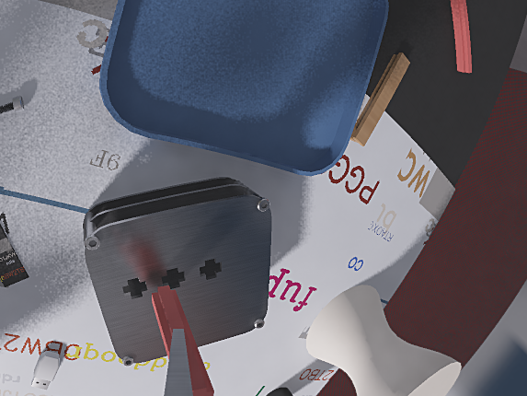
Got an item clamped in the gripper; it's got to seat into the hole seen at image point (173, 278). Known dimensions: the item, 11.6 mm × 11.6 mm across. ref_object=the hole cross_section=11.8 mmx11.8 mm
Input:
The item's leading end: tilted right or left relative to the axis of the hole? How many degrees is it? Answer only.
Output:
2° right
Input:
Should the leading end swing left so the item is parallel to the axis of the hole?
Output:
Yes
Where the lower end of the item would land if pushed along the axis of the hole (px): (159, 286)
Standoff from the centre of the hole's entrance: 8.1 mm
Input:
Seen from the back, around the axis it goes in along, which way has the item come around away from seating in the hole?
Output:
Clockwise
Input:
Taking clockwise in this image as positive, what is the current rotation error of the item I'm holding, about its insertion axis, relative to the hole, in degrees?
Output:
+6°
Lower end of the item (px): (163, 295)
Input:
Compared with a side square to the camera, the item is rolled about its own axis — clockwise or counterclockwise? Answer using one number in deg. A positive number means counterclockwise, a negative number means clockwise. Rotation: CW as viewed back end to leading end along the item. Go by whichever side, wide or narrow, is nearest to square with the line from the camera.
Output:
-13
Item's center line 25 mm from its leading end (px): (175, 330)
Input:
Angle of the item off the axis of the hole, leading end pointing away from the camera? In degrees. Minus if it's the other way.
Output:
-1
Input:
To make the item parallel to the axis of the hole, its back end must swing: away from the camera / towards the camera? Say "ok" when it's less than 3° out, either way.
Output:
ok
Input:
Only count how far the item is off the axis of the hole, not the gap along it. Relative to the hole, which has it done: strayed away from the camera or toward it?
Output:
away
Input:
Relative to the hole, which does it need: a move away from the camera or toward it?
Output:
toward
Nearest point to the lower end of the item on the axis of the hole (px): (177, 287)
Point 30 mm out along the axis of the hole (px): (191, 315)
